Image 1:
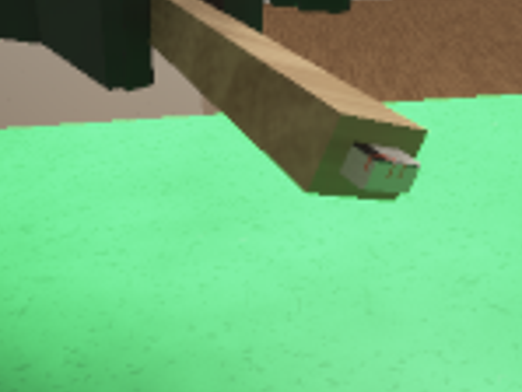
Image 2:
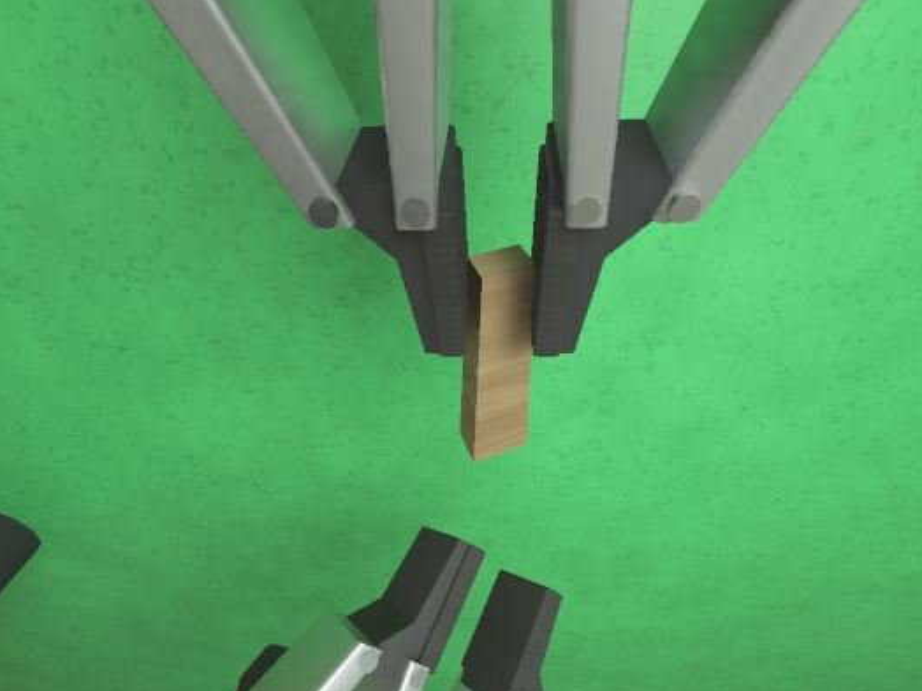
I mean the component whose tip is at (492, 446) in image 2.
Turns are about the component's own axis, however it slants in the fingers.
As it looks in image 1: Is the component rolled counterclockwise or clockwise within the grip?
Clockwise
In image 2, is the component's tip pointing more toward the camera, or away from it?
Away
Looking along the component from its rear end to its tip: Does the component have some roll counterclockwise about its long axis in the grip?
Yes
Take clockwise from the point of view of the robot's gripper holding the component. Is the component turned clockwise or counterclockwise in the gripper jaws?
Counterclockwise
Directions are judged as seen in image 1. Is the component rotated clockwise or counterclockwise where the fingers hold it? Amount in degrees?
Clockwise, 24.5 deg
